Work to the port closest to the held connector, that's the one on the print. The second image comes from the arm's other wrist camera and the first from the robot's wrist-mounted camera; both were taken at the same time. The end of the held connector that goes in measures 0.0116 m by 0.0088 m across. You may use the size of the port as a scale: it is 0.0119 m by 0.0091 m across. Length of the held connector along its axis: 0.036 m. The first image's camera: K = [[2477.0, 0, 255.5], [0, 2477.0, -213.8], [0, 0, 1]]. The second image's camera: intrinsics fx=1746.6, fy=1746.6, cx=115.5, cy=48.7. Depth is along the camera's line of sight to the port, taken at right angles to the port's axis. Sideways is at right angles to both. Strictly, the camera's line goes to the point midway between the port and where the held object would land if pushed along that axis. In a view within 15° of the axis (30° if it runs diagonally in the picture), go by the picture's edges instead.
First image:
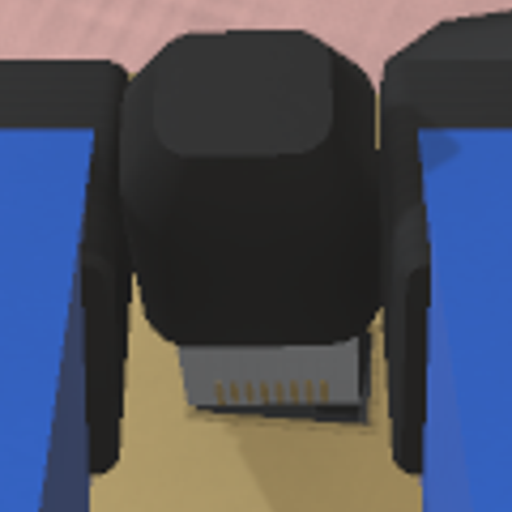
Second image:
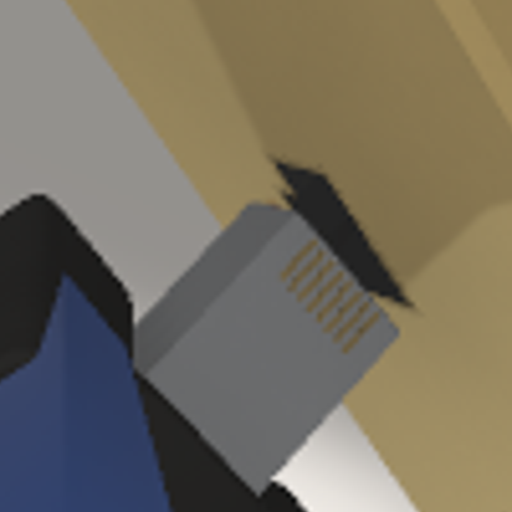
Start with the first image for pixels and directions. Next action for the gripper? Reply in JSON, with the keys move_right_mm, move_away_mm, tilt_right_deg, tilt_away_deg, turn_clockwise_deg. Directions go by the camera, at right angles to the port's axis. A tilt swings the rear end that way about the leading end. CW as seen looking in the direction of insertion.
{"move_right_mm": 0.9, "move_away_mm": 0.2, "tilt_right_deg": 5, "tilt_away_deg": 0, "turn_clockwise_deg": 4}
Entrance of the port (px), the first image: (285, 371)
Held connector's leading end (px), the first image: (273, 359)
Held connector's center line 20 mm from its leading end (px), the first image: (258, 224)
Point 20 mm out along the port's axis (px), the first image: (299, 241)
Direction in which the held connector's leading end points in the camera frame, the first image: [0.05, 0.60, 0.80]
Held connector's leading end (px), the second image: (327, 264)
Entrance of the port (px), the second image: (341, 233)
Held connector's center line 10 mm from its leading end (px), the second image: (228, 372)
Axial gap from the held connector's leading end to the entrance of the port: 2 mm
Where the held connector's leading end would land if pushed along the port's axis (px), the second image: (349, 243)
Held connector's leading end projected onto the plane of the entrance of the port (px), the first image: (272, 372)

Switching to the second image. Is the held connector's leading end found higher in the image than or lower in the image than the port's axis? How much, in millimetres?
1 mm lower

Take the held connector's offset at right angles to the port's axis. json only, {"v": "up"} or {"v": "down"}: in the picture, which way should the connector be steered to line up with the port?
{"v": "up"}
